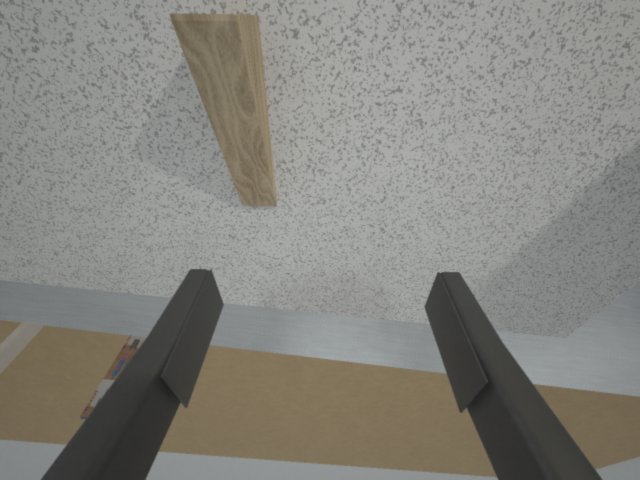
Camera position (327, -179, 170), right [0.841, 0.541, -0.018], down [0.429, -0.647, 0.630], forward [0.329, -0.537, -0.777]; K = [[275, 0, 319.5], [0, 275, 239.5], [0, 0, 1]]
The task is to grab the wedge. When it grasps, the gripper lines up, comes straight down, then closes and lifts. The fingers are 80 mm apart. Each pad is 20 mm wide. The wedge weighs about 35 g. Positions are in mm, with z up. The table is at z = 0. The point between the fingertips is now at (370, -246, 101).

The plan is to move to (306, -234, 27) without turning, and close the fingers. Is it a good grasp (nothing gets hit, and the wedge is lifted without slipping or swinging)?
Yes.

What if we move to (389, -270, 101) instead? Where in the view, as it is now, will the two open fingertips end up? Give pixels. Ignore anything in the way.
(240, 332) and (419, 335)

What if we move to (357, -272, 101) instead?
(165, 310) and (359, 312)
